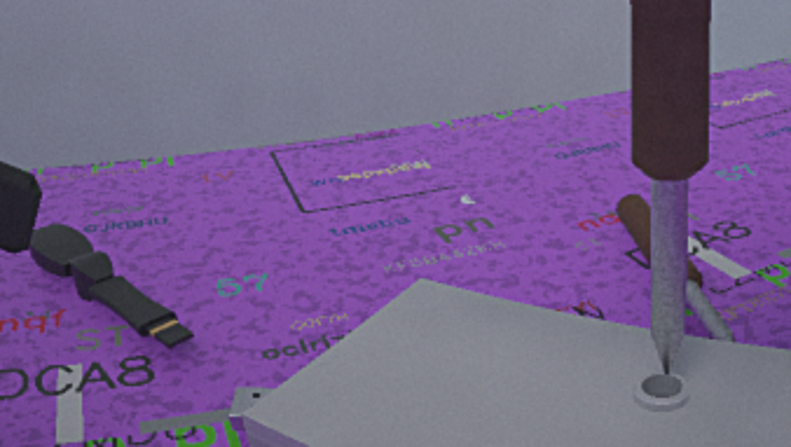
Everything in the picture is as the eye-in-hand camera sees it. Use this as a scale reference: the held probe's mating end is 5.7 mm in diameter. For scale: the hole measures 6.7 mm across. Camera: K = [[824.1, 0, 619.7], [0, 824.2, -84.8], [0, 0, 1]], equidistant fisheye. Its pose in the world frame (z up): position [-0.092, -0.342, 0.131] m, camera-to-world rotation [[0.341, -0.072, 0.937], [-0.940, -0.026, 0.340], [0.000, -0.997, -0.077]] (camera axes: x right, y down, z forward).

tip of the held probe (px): (667, 373)
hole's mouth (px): (661, 385)
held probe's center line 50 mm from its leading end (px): (670, 88)
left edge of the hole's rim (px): (641, 385)
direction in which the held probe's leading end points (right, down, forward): [0.01, 1.00, 0.06]
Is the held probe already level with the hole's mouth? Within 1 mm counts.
yes
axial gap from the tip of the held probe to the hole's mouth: 0.2 mm
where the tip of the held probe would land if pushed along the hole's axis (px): (667, 373)
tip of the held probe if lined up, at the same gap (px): (661, 385)
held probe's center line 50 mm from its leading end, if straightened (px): (673, 89)
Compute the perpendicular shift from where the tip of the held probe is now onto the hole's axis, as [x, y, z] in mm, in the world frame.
[-3.5, -0.2, 0.0]
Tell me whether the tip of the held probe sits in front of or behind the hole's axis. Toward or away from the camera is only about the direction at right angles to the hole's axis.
behind
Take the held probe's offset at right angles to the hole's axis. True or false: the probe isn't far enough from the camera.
False
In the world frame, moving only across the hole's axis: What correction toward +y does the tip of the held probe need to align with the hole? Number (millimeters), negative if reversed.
-0.2
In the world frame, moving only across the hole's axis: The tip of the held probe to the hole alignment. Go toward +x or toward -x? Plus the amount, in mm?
-x, 3.5 mm
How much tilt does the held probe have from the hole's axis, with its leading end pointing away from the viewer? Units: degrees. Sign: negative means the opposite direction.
-1
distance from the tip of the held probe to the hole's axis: 3.5 mm
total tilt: 1°
